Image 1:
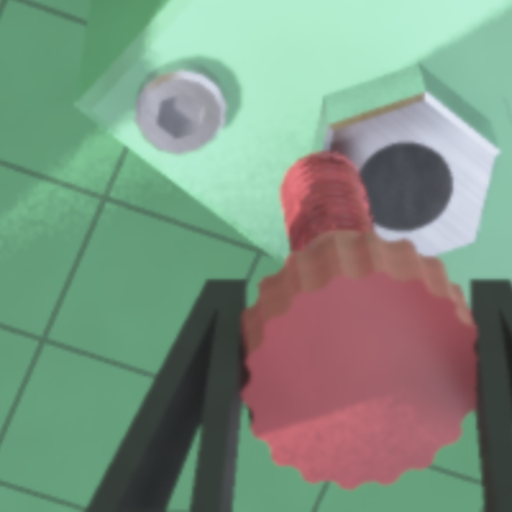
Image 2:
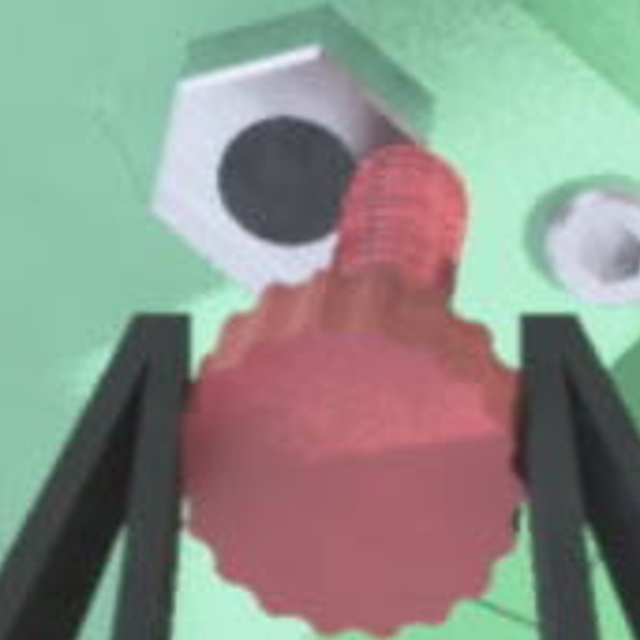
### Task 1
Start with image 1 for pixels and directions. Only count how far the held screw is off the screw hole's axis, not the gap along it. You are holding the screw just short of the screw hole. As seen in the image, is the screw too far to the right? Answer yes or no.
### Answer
No
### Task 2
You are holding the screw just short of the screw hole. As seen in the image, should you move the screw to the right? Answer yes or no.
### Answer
Yes
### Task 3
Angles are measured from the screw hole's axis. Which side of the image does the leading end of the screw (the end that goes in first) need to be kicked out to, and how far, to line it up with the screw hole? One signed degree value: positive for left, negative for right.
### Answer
-3°
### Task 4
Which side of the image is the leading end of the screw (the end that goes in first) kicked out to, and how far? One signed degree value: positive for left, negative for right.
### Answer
3°
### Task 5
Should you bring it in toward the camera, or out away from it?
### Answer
Out away from it
